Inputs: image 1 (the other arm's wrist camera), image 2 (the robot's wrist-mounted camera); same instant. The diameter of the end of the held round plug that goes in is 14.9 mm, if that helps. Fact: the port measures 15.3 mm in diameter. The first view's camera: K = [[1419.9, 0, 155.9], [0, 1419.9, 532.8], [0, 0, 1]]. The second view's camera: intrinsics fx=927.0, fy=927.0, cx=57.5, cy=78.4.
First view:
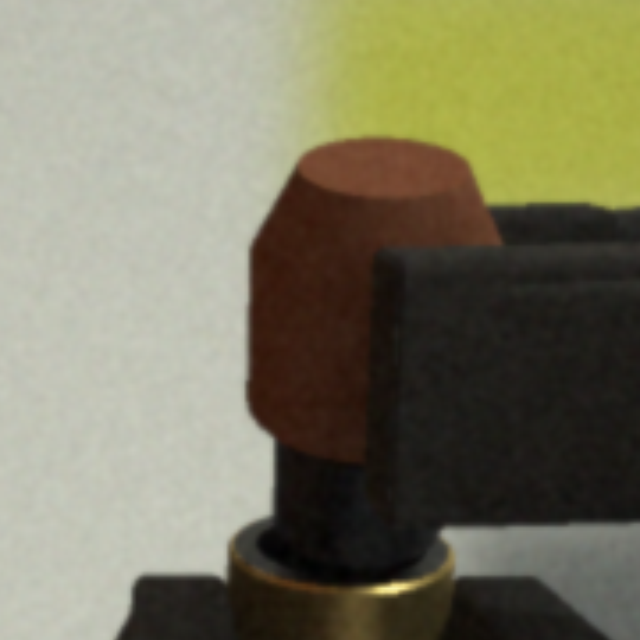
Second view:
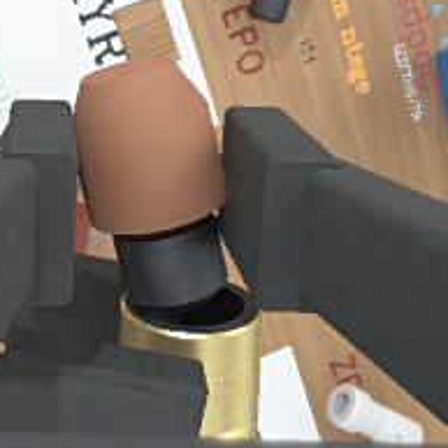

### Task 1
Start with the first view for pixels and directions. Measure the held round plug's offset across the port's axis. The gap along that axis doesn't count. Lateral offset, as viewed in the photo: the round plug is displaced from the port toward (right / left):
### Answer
Right

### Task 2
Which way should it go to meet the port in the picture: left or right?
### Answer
Left

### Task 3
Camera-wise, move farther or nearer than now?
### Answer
Farther

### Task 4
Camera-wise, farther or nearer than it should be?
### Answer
Nearer

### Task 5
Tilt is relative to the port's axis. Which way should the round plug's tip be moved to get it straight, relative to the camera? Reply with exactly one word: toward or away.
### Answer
toward

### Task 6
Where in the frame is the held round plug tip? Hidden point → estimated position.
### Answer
(355, 538)

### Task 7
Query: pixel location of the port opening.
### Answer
(340, 545)

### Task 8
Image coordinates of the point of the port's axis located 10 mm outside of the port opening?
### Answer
(345, 439)

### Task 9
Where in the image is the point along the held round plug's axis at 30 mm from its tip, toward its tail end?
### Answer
(379, 218)

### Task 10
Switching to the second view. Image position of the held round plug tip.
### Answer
(180, 296)

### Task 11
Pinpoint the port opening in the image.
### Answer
(191, 302)

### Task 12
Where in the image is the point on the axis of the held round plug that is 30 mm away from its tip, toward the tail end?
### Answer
(132, 98)

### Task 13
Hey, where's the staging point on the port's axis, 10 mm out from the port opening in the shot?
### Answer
(193, 237)

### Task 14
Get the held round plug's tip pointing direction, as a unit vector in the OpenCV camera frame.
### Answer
[0.24, 0.96, 0.17]

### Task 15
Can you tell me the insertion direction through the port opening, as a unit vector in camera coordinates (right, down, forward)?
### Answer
[0.00, 0.98, 0.20]

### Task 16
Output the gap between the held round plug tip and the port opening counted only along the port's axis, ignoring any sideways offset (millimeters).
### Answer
1.3 mm

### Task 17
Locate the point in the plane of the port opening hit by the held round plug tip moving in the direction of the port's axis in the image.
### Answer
(179, 305)

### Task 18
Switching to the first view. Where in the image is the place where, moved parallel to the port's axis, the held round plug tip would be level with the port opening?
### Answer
(354, 552)
